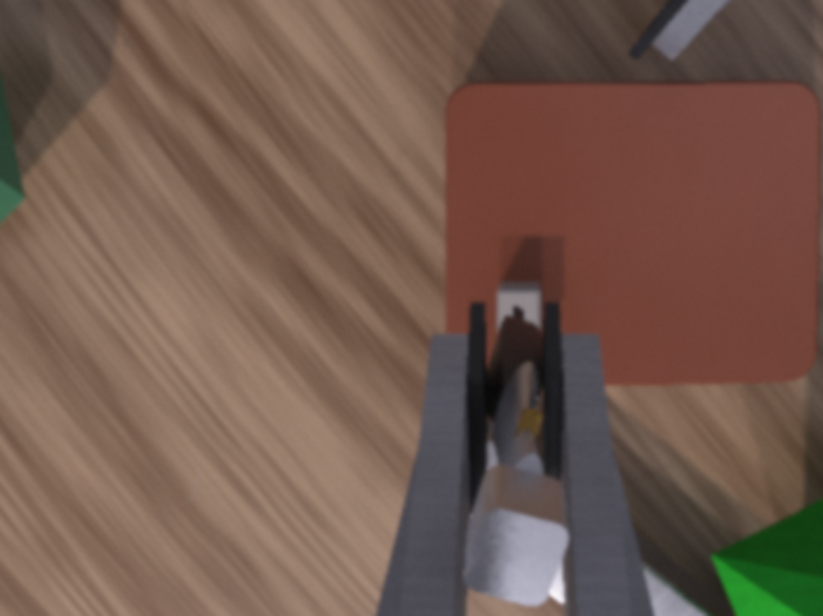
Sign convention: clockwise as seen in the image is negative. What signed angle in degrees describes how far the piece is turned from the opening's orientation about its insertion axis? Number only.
-17

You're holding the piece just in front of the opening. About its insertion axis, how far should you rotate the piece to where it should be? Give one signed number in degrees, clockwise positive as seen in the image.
-17°

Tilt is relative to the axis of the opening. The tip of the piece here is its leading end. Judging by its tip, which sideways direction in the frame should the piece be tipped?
Right

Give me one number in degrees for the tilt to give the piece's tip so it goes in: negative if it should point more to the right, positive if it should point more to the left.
-2°

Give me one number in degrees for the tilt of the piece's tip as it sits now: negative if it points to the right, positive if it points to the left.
+2°

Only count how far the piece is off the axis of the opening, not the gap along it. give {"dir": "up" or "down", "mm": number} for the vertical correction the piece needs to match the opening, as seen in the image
{"dir": "down", "mm": 6}

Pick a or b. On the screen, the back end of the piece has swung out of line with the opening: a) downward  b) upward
a

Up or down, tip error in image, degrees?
Up 4°

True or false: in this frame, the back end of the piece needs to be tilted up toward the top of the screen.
True
